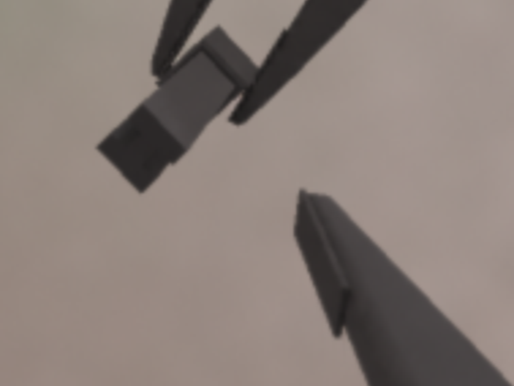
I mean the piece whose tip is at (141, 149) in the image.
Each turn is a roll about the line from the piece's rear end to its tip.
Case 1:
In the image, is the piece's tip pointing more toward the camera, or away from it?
Toward

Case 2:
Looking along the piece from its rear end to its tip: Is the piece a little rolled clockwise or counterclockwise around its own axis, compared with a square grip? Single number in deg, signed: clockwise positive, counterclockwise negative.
-16

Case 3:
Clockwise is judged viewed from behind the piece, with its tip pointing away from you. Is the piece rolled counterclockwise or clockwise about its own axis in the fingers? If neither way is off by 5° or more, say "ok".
Counterclockwise

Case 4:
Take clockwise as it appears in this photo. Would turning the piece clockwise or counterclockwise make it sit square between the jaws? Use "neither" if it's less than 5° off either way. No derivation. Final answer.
Counterclockwise

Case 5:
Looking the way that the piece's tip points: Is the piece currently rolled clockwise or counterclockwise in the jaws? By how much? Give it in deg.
Counterclockwise, 16°
